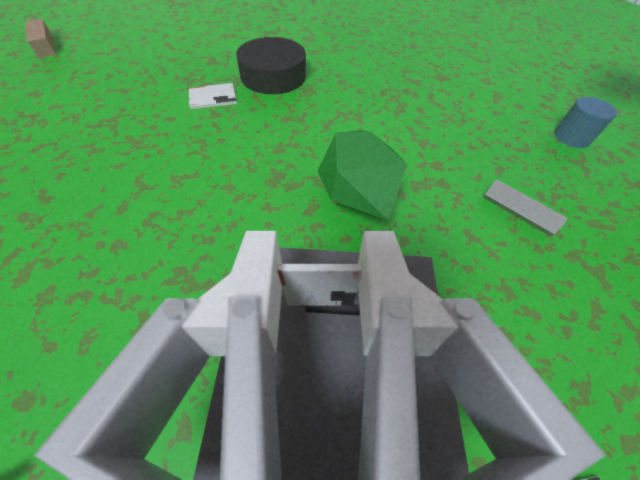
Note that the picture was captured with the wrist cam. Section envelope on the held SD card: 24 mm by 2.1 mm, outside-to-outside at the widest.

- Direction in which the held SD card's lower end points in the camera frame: [0.01, 0.49, 0.87]
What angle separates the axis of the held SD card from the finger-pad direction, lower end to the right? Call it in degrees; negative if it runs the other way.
0.3
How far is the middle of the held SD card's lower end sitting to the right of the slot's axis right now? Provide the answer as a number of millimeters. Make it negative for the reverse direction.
-7
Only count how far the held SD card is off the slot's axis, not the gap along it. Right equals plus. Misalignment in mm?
-7 mm
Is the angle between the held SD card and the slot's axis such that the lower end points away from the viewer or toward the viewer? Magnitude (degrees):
Away, 5.5°
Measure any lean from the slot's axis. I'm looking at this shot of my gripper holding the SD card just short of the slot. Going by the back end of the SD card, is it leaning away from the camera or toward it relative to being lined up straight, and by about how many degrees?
Toward the camera, 5.5°
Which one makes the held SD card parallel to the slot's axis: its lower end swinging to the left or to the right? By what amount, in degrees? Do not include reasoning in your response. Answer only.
Left, 1.4°
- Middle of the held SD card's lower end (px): [320, 303]
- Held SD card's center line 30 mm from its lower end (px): [319, 270]
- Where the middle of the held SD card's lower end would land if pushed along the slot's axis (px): [320, 304]
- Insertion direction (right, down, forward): [-0.03, 0.57, 0.82]
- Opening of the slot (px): [340, 308]
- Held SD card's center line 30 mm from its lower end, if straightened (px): [324, 261]
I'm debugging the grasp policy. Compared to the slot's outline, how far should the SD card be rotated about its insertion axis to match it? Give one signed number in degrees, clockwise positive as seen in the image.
3.1°
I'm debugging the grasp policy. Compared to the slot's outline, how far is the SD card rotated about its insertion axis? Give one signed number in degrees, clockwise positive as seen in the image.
-3.1°
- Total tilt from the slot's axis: 5.7°
